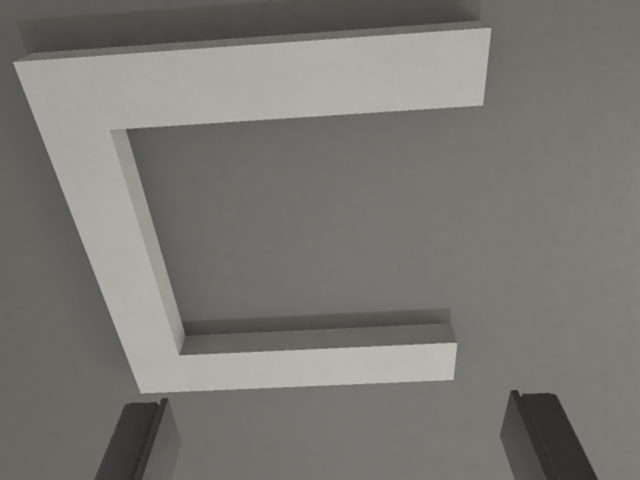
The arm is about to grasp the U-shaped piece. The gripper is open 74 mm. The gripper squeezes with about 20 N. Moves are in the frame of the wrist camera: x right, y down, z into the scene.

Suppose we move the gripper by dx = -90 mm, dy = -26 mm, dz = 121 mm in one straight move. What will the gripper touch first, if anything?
The table
